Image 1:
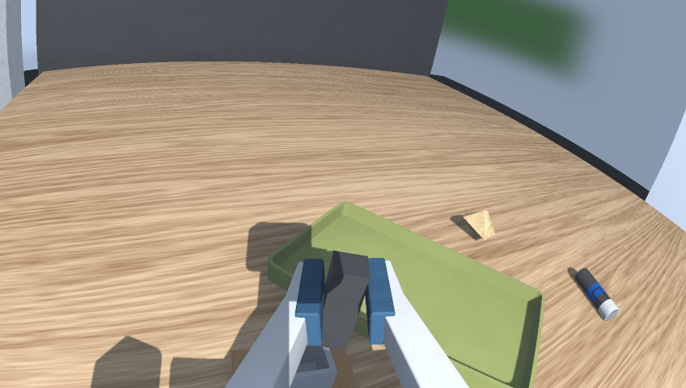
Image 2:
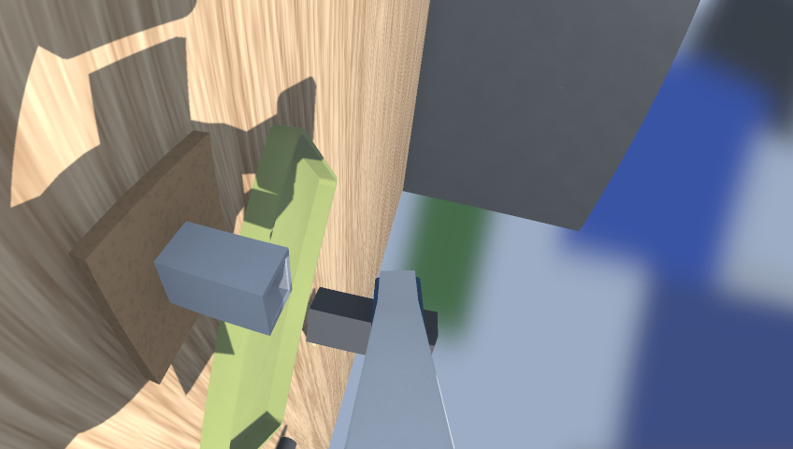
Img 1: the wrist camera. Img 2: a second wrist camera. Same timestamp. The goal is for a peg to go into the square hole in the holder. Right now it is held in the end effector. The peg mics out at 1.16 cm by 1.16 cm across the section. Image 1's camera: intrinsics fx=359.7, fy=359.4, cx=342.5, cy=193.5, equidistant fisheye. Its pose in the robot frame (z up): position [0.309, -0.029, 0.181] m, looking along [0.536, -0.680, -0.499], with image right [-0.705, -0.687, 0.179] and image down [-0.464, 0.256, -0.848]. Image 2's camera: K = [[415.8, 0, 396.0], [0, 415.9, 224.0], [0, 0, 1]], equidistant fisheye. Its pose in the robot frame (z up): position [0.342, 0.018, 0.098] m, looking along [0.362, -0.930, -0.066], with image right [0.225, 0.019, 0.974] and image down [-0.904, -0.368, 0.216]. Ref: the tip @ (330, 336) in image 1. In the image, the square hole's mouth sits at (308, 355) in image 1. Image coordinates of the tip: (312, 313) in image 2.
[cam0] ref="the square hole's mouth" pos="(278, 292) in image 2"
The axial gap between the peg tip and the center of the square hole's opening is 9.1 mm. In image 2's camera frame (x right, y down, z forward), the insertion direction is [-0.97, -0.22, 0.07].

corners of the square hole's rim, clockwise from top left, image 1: (287, 343), (320, 339), (329, 367), (295, 372)
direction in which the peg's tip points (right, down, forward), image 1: [-0.20, 0.88, 0.43]
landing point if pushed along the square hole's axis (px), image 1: (327, 349)
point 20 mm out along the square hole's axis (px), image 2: (349, 310)
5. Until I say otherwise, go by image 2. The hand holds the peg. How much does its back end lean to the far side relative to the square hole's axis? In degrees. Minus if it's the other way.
4.2
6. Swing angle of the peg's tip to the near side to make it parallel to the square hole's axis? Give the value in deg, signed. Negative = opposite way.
-4.2
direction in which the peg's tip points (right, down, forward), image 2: [-0.98, -0.21, -0.01]
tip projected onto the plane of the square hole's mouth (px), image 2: (283, 305)
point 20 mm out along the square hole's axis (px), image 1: (314, 324)
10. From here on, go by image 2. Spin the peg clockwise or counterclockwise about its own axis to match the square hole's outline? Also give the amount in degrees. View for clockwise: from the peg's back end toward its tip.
counterclockwise, 18.2 deg
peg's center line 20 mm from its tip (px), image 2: (381, 329)
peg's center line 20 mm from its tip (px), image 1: (341, 298)
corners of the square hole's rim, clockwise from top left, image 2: (285, 259), (289, 290), (272, 325), (266, 295)
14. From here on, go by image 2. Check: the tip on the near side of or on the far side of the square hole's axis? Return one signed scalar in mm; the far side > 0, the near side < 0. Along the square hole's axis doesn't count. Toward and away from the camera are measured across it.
7
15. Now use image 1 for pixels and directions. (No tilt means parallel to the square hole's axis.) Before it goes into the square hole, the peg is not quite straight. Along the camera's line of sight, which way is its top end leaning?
Away from the camera
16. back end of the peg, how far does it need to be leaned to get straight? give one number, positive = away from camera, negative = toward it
-4.4°
